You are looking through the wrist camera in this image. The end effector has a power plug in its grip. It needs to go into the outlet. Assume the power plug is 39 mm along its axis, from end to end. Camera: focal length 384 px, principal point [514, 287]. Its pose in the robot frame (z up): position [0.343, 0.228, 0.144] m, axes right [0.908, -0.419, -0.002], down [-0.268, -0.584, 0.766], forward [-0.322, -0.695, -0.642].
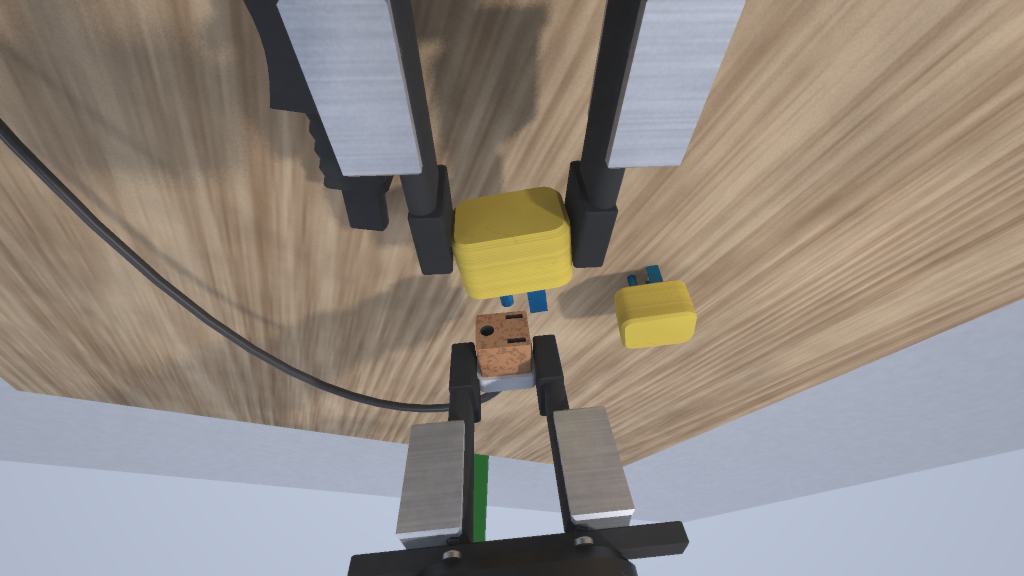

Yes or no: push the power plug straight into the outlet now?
No. Swing the power plug's back end 5° right and 3° away from the camera, pivoting on its leading end. Move the power plug 8.9 mm left and 1.8 mm toward the camera. Then guide it straight in.
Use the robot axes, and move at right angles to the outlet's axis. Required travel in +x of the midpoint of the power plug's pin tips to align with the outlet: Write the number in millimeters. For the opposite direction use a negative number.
-8.0
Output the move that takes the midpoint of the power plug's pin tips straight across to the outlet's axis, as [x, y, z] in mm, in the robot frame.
[-8.0, 3.6, 2.4]
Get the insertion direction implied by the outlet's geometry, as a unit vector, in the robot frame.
[-0.36, -0.92, 0.16]
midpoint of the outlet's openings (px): [502, 329]
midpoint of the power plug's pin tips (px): [523, 300]
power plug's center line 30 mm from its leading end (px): [511, 236]
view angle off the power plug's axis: 44°
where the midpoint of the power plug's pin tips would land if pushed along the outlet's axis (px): [524, 324]
